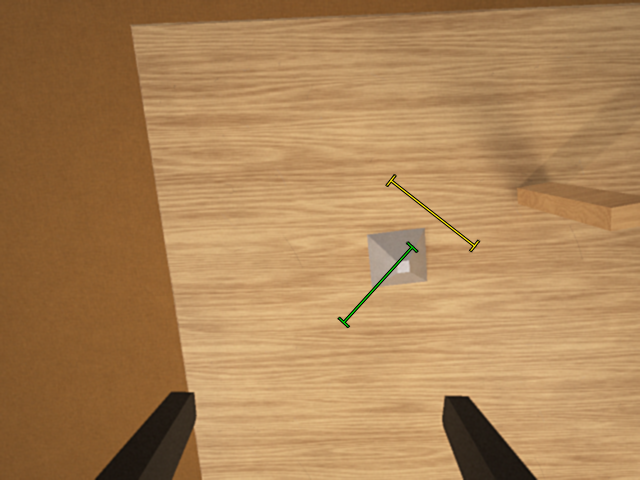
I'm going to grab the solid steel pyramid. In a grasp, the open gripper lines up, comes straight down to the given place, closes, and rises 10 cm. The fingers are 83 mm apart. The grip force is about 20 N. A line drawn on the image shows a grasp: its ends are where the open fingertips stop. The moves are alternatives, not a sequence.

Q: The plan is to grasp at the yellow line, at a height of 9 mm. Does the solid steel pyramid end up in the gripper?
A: No

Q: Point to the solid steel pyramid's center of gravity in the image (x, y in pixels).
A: [399, 260]

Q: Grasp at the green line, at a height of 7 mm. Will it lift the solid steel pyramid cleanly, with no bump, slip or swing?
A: No.
